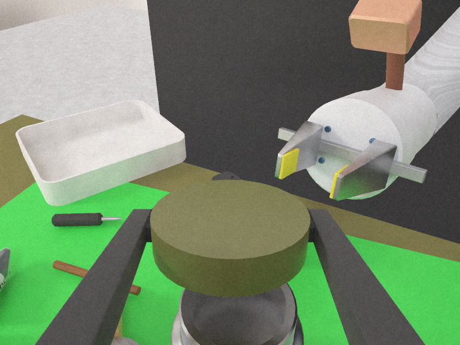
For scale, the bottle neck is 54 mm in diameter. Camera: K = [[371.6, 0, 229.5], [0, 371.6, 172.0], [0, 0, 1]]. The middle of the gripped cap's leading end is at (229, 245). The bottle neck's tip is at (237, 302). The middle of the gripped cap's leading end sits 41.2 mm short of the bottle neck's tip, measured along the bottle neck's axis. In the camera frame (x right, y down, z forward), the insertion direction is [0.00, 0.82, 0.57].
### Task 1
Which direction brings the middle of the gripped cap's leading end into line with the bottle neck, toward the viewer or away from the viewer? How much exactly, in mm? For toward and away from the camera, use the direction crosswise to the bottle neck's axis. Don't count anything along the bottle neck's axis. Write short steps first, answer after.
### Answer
Lower end at (229, 245), bottle neck at (237, 302)
Gap along the axis ≈ 41.2 mm
Pushed straight on, it lands at (229, 310)
Its miss has a component of 8.2 px toward the viewer
Scale that way ≈ 1.92 px/mm
Offset = 8.2 / 1.92 = 4.3 mm
=> 4.3 mm away
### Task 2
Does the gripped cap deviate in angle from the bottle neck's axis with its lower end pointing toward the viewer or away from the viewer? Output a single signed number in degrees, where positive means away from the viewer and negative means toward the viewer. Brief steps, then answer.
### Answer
If it were straight, the gripped cap would be seen about 44° from end-on
It's seen about 56° from end-on
Its top leans 56 - 44 = 12° away from the viewer, so its lower end points toward the viewer
=> -12
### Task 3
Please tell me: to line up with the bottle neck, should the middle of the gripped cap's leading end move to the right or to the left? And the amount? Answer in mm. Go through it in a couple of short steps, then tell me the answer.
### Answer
Lower end at (229, 245), bottle neck at (237, 302)
Gap along the axis ≈ 41.2 mm
Pushed straight on, it lands at (229, 310)
Its miss has a component of 8.3 px to the left
Scale that way ≈ 2.22 px/mm
Offset = 8.3 / 2.22 = 3.7 mm
=> 3.7 mm right
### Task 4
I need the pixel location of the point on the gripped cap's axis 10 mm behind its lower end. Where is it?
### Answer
(230, 222)
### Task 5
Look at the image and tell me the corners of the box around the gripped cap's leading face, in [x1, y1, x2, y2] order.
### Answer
[153, 209, 305, 297]
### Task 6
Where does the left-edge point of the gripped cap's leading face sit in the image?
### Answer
(154, 243)
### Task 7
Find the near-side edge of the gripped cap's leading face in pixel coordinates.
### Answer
(228, 297)
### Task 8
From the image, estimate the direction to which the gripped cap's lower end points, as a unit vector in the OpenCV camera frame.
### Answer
[-0.01, 0.92, 0.39]
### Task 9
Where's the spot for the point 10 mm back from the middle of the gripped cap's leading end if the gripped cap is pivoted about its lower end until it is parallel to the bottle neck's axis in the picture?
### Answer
(229, 225)
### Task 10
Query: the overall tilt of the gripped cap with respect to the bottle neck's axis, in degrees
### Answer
12
